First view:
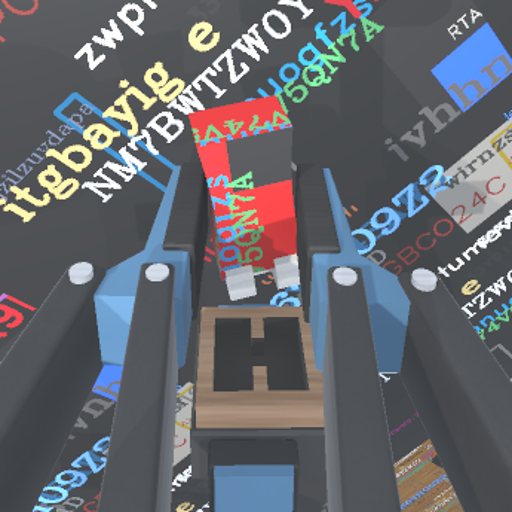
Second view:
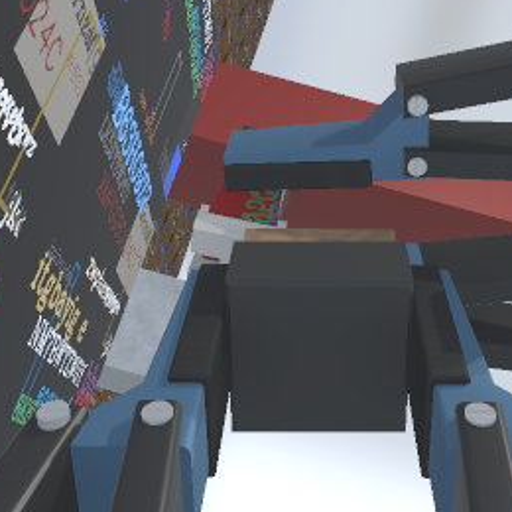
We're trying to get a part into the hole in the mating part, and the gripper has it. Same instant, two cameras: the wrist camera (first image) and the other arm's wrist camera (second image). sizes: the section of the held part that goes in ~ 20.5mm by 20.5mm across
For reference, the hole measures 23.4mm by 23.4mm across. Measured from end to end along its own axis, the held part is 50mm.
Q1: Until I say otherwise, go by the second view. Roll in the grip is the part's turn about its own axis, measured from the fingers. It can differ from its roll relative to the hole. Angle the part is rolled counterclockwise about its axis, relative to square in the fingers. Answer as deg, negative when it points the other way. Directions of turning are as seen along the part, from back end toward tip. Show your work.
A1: Across its tip, its midline runs from (190, 262) to (272, 280)
Square in the fingers, that would run from (190, 270) to (272, 272)
So it's rolled about 13° counterclockwise
Answer: 13

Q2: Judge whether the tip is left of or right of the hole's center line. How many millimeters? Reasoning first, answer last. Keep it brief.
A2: Tip at (231, 271), hole at (319, 293)
Gap along the axis ≈ 10.5 mm
Pushed straight in, it lands at (225, 296)
Its miss has a component of 92.5 px left
Scale that way ≈ 4.58 px/mm
Offset = 92.5 / 4.58 = 20.2 mm
Answer: Left, 20.2 mm

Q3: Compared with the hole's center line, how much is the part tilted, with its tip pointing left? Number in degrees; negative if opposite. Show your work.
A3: Tip at (231, 271)
30 mm back along its center line: (254, 202)
If it were straight, that would be at (243, 213)
The difference has a component of 9.2 px right
At about 3.74 px/mm, that's 9.2 / 3.74 = 2.5 mm
Its back end leans asin(2.5 / 30) = 5° that way, so its tip points left
Answer: 5

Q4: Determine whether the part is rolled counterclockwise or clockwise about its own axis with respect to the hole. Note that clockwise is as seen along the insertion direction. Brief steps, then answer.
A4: Across its tip, its midline runs from (190, 262) to (272, 280)
Matched to the hole, that would run from (190, 268) to (272, 273)
So it's rolled about 11° counterclockwise
Answer: Counterclockwise

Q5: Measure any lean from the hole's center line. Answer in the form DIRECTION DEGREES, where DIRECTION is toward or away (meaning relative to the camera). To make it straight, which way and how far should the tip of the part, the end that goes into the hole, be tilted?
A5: toward 8

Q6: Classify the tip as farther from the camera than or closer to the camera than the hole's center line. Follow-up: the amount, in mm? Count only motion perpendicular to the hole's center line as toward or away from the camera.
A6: Farther, 3.2 mm

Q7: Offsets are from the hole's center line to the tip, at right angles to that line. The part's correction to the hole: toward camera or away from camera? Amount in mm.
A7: Toward camera, 3.2 mm.
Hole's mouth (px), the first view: (258, 351)
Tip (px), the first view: (259, 266)
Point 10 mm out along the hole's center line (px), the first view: (259, 321)
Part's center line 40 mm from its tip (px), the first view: (242, 151)
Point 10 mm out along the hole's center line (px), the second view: (319, 269)
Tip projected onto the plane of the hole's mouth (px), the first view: (258, 294)
